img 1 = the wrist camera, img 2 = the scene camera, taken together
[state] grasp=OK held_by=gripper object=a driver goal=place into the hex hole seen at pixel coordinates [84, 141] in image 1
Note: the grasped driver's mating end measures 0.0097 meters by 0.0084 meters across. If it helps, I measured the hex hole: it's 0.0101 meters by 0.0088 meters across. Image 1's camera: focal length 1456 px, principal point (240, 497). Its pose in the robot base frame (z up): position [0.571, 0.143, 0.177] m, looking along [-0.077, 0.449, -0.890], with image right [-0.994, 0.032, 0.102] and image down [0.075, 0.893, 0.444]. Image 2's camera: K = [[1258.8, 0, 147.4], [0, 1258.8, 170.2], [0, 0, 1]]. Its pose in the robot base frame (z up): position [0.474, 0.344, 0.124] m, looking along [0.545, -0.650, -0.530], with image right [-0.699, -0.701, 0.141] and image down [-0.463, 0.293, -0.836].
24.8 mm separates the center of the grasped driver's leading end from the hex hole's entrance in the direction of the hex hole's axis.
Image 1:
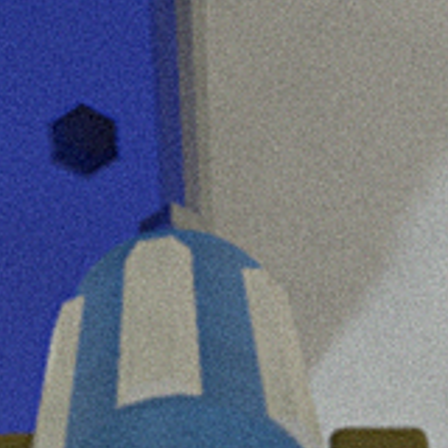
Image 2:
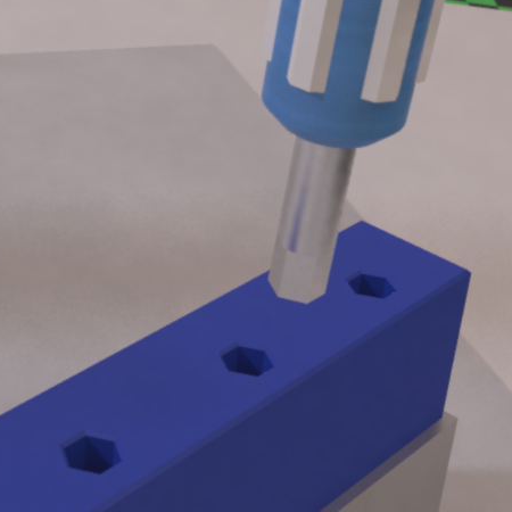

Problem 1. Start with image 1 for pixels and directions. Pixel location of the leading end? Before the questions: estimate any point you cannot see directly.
(173, 238)
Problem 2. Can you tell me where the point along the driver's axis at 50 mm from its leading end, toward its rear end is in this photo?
(179, 390)
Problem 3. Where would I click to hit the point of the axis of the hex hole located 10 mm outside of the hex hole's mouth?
(75, 158)
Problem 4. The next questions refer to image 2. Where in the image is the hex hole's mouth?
(247, 358)
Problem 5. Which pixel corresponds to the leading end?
(295, 289)
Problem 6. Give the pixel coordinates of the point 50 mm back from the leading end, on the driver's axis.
(352, 14)
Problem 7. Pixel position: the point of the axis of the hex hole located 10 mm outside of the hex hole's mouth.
(252, 313)
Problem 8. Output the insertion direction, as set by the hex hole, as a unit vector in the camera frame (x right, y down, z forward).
[-0.05, 0.89, 0.46]
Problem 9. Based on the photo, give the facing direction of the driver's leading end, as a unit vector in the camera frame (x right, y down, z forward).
[-0.11, 0.86, 0.50]
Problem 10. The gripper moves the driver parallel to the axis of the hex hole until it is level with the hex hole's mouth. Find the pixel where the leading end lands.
(280, 407)
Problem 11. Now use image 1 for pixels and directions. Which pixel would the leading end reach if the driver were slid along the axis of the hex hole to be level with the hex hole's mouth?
(184, 187)
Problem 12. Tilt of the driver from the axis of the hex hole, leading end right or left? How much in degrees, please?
left, 4.2 degrees
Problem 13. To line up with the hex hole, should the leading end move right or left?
left
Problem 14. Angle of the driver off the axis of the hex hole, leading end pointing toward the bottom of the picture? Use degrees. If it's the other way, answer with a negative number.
+0.3
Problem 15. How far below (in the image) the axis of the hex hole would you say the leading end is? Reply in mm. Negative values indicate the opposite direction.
+6.4
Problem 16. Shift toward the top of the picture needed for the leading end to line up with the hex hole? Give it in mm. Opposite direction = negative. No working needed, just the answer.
+6.4
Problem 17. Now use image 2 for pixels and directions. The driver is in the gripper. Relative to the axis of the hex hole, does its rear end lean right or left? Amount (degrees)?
right, 3.6 degrees
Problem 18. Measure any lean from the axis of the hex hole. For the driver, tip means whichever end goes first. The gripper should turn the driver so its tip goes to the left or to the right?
So the tip goes to the right.
